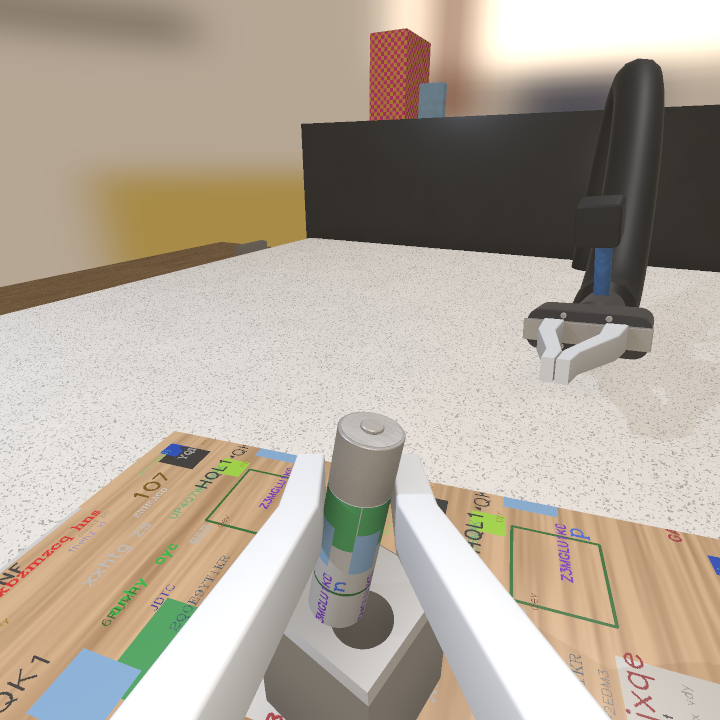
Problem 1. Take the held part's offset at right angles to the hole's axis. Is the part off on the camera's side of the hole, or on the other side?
the other side
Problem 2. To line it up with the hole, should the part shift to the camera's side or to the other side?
the camera's side
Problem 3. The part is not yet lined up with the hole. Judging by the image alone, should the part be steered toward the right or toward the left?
Toward the right
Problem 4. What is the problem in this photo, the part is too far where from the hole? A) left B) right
A
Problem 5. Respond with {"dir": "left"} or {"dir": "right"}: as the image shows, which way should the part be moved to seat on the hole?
{"dir": "right"}
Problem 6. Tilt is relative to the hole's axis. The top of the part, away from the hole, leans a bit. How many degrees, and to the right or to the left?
9° to the right
